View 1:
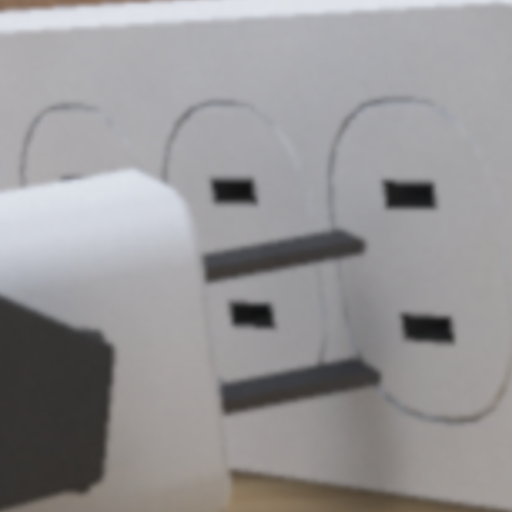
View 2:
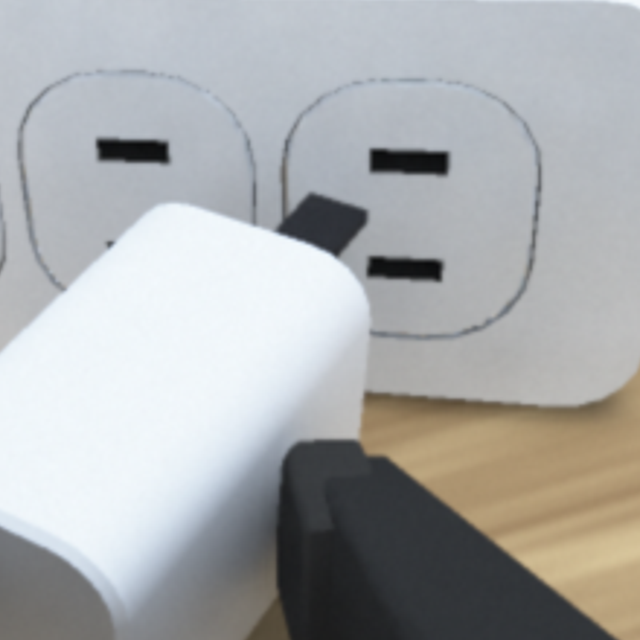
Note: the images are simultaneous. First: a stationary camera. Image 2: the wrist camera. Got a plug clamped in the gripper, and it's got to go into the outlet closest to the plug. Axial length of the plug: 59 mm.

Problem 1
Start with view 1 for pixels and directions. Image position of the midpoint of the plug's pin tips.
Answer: (363, 305)
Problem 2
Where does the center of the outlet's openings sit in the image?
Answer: (418, 262)
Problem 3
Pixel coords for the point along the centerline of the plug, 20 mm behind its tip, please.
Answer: (161, 344)
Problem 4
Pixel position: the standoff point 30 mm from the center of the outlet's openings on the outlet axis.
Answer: (156, 331)
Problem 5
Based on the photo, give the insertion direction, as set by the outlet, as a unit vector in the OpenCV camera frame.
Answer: [0.80, -0.23, 0.55]
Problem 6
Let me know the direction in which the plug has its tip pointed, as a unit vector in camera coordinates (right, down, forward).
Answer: [0.95, -0.19, 0.24]
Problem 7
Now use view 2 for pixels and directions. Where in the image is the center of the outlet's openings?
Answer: (406, 216)
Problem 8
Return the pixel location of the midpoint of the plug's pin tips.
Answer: (336, 256)
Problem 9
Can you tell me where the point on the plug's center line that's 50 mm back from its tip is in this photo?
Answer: (60, 577)
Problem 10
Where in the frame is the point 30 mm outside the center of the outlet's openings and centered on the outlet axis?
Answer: (379, 413)
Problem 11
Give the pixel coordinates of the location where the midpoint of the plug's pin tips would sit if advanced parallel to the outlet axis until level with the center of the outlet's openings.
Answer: (338, 246)
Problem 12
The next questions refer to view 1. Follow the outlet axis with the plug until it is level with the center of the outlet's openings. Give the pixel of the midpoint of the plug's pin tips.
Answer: (378, 301)
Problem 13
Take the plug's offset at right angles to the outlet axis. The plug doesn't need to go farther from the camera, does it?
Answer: No, it doesn't.
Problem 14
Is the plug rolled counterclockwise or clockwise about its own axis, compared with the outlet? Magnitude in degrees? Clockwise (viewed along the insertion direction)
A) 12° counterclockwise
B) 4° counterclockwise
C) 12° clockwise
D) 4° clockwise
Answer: D
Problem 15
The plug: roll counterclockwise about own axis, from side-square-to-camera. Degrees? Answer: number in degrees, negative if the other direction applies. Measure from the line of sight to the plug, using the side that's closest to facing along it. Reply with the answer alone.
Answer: -14
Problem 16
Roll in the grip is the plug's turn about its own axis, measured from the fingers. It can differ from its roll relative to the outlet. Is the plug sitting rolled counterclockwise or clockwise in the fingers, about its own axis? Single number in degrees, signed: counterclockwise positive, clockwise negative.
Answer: +1
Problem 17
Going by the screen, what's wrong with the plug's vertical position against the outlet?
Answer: It's low
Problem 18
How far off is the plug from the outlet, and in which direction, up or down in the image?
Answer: 2.6 mm down
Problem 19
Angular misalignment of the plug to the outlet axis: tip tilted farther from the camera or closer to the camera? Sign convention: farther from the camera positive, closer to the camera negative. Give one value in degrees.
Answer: -19
